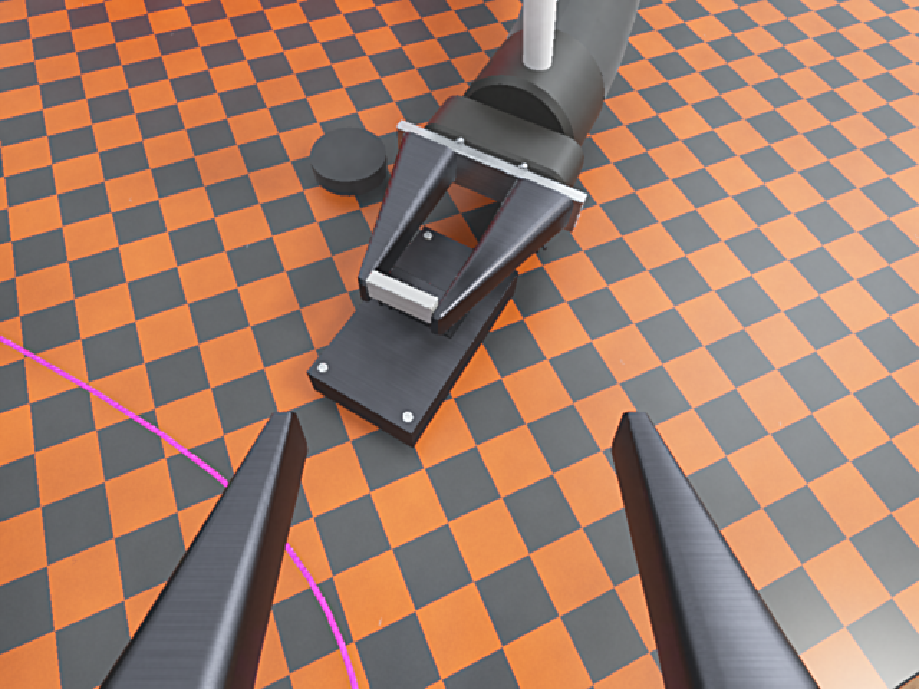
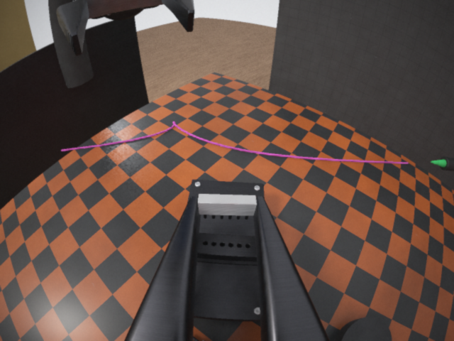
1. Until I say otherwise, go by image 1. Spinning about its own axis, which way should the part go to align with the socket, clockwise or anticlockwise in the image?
It should go clockwise.
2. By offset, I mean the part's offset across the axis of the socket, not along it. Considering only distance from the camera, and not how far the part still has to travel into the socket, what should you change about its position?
Move it farther from the camera
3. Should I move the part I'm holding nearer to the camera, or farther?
I should move it farther.
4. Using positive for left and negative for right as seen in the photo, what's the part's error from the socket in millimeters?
+8 mm
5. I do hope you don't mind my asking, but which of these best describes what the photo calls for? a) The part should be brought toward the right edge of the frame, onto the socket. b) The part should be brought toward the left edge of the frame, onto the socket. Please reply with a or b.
a
